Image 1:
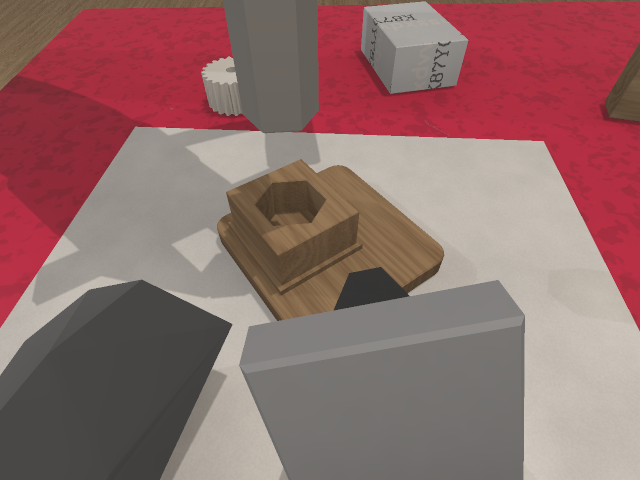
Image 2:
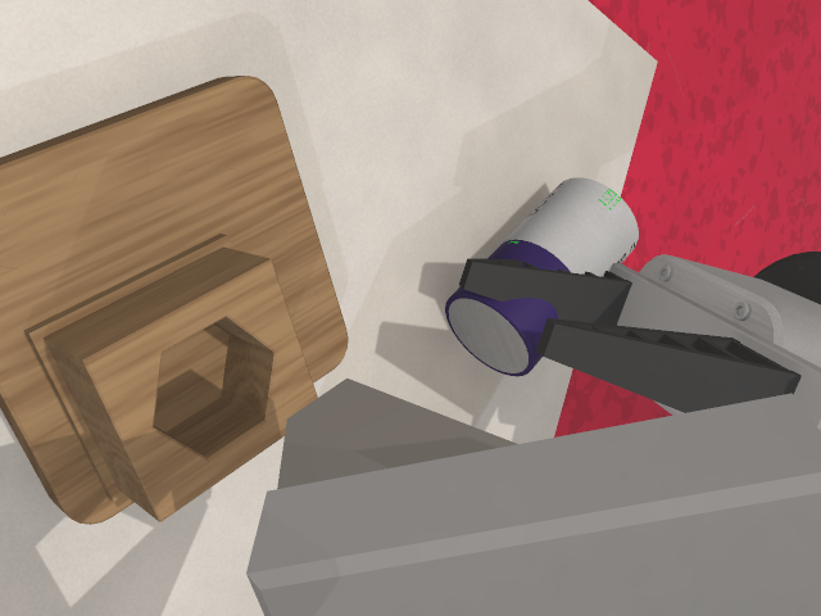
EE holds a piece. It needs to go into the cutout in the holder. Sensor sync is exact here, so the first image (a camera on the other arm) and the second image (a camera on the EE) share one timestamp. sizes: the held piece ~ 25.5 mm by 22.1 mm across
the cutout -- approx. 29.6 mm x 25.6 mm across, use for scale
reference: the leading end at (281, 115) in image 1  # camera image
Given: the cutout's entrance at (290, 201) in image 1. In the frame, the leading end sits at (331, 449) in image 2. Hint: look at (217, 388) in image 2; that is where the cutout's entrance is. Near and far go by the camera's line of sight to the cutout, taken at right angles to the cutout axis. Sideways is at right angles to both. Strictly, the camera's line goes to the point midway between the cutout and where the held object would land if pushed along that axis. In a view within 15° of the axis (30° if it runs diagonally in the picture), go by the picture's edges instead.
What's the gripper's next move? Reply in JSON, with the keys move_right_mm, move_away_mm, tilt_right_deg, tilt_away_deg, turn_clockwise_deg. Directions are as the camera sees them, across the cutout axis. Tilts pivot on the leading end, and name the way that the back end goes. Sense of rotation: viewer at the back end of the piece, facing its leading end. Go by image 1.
{"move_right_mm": 0.6, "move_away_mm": -0.8, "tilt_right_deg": 0, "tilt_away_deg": 0, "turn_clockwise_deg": 0}
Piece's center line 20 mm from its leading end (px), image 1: (275, 56)
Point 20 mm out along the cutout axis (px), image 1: (287, 162)
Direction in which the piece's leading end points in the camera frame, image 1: [0.01, 0.65, 0.76]
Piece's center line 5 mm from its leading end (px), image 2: (350, 459)
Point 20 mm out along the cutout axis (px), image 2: (272, 415)
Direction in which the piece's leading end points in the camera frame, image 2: [-0.68, -0.18, 0.71]
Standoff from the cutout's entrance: 39 mm
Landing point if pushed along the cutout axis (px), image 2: (213, 391)
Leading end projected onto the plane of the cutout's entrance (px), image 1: (289, 199)
